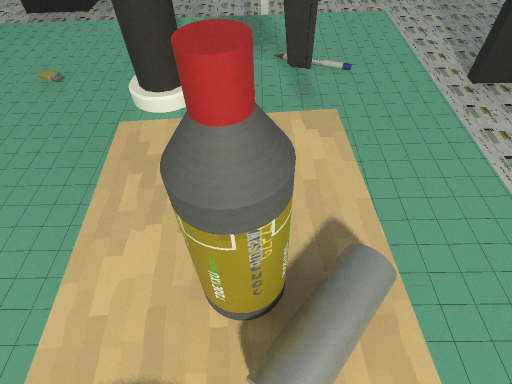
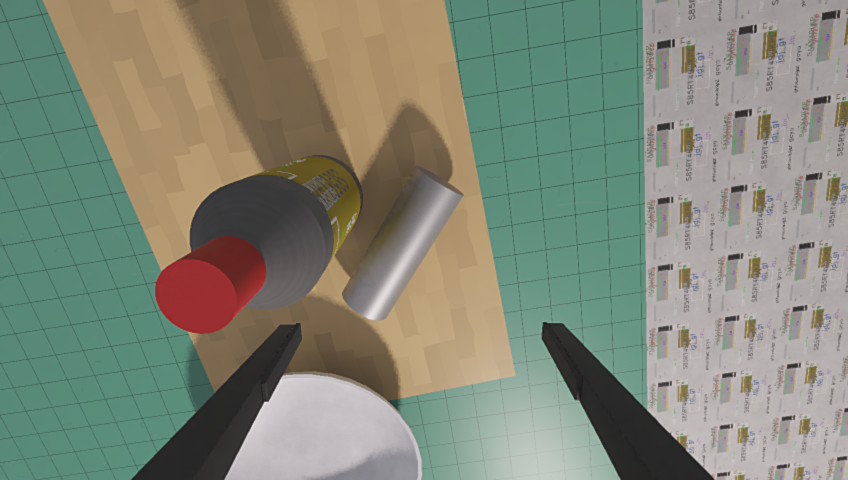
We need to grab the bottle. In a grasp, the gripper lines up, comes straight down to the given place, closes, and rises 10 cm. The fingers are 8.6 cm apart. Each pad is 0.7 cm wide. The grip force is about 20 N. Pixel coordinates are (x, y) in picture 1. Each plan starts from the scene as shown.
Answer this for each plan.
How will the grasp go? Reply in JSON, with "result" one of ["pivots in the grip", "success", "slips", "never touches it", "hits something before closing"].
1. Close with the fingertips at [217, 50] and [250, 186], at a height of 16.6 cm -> {"result": "success"}
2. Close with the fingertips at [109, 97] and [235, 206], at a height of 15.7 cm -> {"result": "never touches it"}
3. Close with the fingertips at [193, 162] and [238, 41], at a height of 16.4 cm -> {"result": "success"}
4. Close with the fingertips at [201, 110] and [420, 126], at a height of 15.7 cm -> {"result": "hits something before closing"}
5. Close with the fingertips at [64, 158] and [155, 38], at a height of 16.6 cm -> {"result": "never touches it"}
